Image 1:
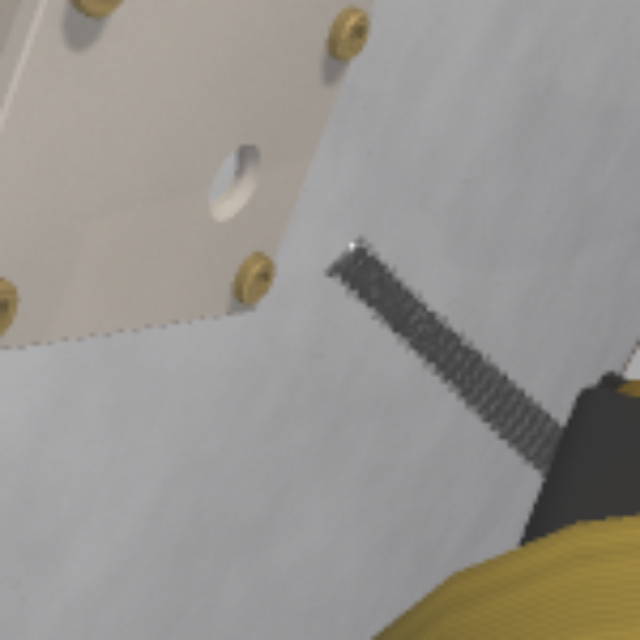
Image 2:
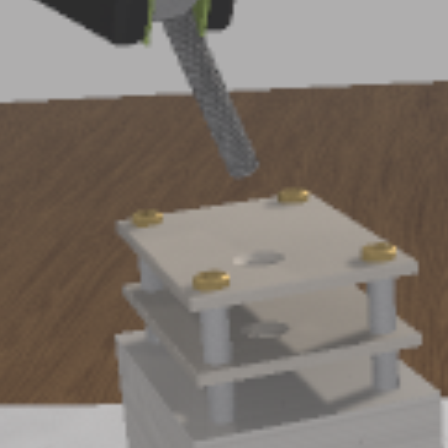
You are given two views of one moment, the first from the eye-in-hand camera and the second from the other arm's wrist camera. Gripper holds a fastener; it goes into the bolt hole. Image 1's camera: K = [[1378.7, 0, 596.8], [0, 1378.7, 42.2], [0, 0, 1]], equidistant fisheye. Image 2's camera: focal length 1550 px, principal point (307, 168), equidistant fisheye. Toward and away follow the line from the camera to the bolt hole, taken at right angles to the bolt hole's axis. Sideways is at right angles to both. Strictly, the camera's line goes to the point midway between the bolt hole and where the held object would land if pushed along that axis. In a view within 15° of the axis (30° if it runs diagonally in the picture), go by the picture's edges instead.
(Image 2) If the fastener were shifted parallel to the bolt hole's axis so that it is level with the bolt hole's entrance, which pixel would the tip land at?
(251, 255)
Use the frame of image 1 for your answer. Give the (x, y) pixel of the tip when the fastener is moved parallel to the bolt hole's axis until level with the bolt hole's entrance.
(219, 187)
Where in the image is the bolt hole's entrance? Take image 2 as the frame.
(259, 258)
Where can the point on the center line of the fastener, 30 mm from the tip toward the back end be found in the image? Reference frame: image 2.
(185, 36)
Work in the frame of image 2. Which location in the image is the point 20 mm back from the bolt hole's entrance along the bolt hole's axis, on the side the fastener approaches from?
(250, 155)
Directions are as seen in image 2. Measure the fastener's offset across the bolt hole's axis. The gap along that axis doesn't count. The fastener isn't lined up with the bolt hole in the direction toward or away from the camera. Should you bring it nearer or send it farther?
Nearer
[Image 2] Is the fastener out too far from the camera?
Yes
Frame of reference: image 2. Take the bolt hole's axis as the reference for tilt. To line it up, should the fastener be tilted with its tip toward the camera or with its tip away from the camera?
Tilt it 20° with its tip toward the camera.
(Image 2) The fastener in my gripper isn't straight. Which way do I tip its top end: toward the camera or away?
Away from the camera.
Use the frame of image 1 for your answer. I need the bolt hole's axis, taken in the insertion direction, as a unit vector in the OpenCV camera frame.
[-0.88, -0.37, 0.30]
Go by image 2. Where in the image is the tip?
(244, 168)
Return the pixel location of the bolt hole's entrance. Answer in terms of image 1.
(235, 182)
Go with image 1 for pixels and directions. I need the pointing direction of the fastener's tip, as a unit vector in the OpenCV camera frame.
[-0.72, -0.69, 0.03]
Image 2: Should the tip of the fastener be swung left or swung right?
It should be swung left.
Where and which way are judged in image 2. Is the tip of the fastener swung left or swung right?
It's swung right.
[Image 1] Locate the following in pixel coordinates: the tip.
(343, 254)
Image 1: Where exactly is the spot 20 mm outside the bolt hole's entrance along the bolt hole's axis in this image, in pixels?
(381, 260)
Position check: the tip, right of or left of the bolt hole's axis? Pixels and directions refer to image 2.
left
